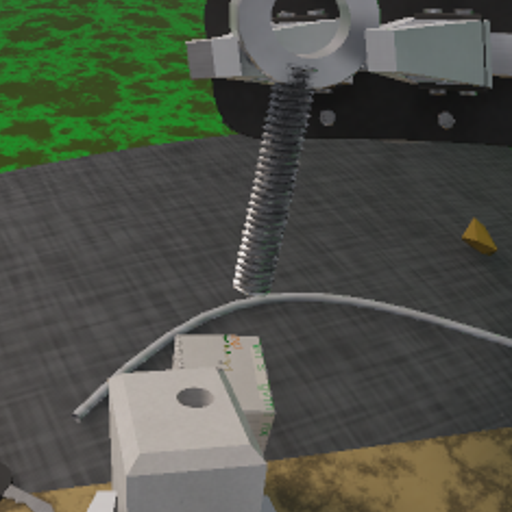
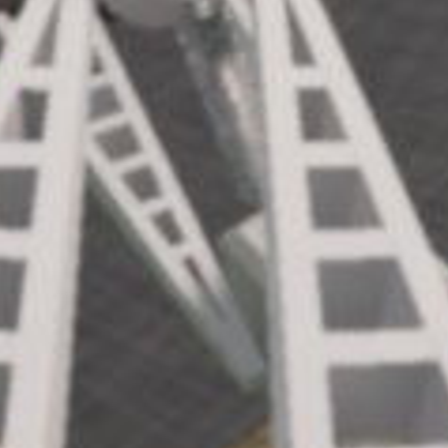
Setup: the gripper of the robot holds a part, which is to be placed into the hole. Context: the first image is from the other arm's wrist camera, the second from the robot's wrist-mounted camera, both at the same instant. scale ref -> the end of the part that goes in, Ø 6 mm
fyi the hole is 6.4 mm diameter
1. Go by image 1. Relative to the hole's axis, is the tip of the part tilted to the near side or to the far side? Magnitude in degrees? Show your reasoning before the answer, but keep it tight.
If it were straight, the part would be seen about 68° from end-on
It's seen about 65° from end-on
Its tail end leans 68 - 65 = 3° to the near side, so its tip points to the far side
Final answer: 3 deg to the far side
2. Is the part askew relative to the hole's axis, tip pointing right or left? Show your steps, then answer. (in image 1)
Tip at [251, 288]
30 mm back along its center line: [291, 95]
If it were straight, that would be at [263, 90]
The difference has a component of 27.6 px right
At about 7.45 px/mm, that's 27.6 / 7.45 = 3.7 mm
Its tail end leans asin(3.7 / 30) = 7° that way, so its tip points left
Final answer: Left
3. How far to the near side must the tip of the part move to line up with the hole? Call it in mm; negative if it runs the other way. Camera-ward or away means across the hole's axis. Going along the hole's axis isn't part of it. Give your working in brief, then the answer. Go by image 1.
Image 1: tip at [251, 288], hole at [195, 397]
Image 2: tip at [262, 190], hole at [330, 271]
Let g be the gap along the axis, d the offset away from image 1's camera, and s the offset to the right in image 1
s ≈ 7.8 mm
In image 1 it looks 17.0 mm out along the axis: 0.85 g + 0.53 d - 0.02 s = 17.0
In image 2 it looks 10.8 mm out along the axis: 0.59 g - 0.77 d - 0.25 s = 10.8
Solving: g = 20.6 mm, d = -0.7 mm
Final answer: -0.7
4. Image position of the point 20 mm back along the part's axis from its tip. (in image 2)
[222, 78]
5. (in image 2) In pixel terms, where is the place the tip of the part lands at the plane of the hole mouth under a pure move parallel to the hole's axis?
[275, 286]
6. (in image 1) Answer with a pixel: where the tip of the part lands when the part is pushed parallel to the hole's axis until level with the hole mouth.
[241, 402]
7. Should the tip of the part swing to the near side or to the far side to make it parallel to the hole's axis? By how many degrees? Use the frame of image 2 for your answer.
1 deg to the far side
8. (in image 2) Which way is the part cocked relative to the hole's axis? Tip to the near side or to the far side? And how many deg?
1 deg to the near side
